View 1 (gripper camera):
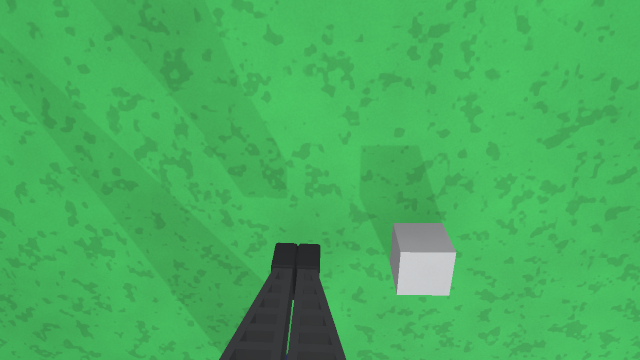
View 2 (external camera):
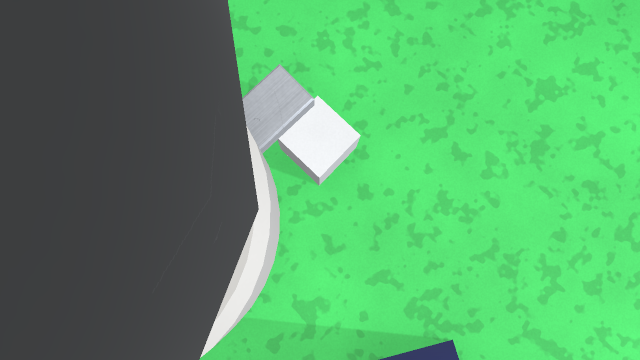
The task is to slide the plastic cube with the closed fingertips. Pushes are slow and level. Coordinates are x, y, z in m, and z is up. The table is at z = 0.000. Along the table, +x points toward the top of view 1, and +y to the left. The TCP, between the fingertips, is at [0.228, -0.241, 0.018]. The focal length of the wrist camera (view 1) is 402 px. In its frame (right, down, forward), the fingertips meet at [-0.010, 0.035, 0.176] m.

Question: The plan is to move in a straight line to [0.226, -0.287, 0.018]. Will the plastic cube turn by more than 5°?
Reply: No

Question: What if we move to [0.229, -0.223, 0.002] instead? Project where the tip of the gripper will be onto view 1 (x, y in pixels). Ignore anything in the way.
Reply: [263, 236]

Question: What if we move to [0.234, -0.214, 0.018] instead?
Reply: [235, 248]
